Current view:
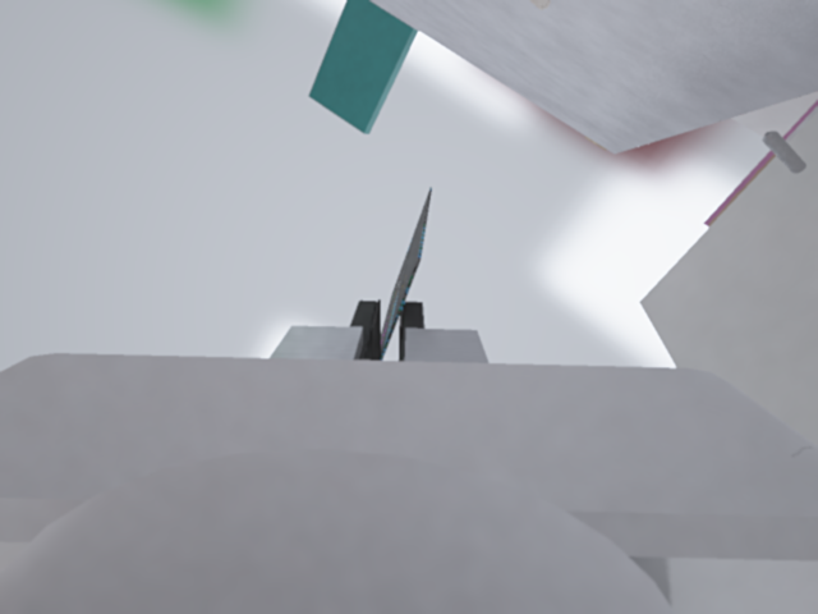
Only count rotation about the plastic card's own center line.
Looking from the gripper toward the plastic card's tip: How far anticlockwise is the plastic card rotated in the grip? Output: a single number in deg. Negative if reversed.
-18
